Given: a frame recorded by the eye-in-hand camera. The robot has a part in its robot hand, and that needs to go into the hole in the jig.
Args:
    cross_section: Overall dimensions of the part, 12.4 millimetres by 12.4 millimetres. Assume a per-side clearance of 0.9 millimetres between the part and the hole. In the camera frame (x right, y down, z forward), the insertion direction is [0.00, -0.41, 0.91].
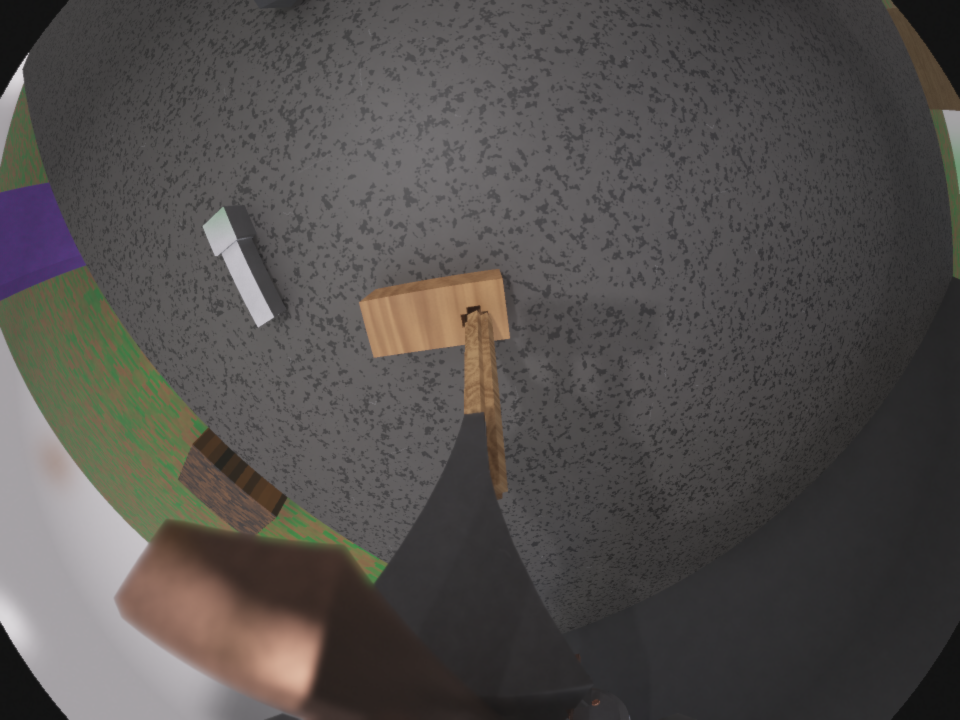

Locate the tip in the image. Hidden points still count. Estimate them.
(478, 321)
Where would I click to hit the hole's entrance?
(475, 319)
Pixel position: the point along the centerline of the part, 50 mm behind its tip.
(481, 392)
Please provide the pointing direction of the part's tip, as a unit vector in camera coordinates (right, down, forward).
[-0.03, -0.64, 0.77]
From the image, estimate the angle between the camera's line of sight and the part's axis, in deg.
33°
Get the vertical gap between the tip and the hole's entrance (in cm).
0.66 cm
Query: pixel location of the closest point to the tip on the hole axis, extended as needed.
(475, 323)
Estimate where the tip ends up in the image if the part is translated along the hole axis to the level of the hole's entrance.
(478, 317)
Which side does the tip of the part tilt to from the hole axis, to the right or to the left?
left
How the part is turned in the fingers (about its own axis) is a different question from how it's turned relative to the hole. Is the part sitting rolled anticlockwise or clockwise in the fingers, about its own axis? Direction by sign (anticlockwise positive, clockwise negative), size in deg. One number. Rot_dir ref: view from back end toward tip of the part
21
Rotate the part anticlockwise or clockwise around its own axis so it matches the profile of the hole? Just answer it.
clockwise
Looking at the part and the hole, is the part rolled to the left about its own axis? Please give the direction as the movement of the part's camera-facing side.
yes
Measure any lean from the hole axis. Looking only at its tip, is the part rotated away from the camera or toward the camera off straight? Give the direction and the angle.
Toward the camera, 15°
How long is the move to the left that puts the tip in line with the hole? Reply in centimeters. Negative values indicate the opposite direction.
0.17
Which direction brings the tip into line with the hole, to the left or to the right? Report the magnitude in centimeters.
left, 0.17 cm
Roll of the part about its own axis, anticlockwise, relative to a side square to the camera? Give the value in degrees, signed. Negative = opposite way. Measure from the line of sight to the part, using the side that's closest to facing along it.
28
